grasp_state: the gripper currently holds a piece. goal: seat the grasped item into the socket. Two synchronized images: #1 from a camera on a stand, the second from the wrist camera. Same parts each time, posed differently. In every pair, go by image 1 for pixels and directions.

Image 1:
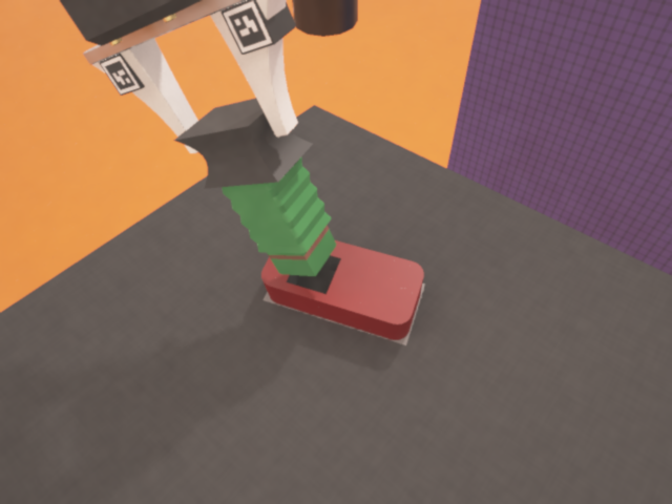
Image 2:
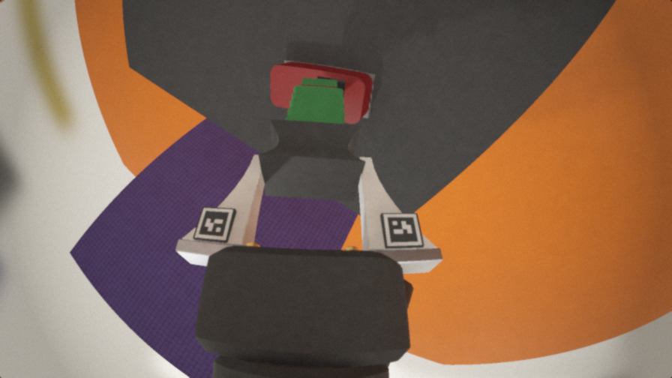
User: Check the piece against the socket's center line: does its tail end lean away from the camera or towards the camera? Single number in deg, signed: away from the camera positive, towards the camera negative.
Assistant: +25

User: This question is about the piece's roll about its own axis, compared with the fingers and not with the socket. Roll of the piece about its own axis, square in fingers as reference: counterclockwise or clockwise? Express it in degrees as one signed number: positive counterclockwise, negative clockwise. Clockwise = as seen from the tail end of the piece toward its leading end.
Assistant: -3

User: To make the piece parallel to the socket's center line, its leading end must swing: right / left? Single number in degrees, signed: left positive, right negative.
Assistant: +13
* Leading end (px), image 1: (308, 260)

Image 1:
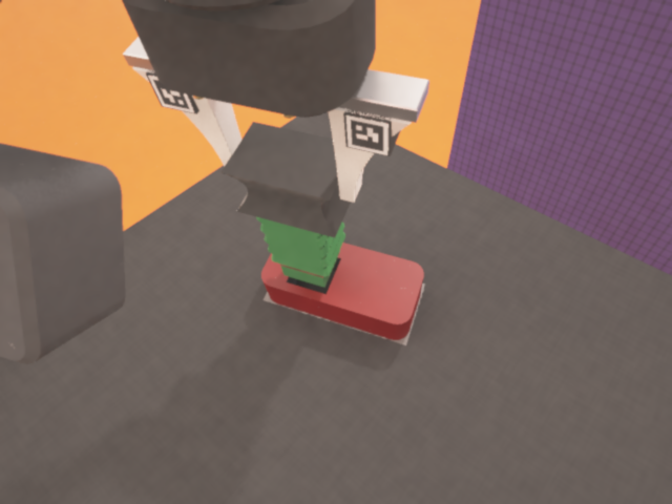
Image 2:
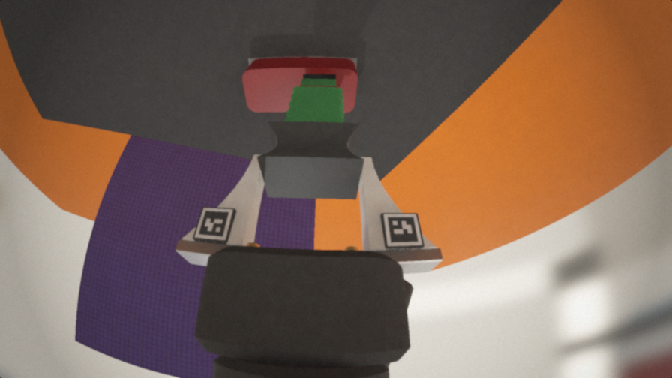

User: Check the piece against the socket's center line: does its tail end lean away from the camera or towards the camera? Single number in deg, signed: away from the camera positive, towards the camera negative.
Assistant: 0

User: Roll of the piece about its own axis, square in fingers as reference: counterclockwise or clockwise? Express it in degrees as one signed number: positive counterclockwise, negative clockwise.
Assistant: 0

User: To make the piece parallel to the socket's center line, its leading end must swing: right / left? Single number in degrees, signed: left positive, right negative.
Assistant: 0
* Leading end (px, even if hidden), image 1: (312, 264)
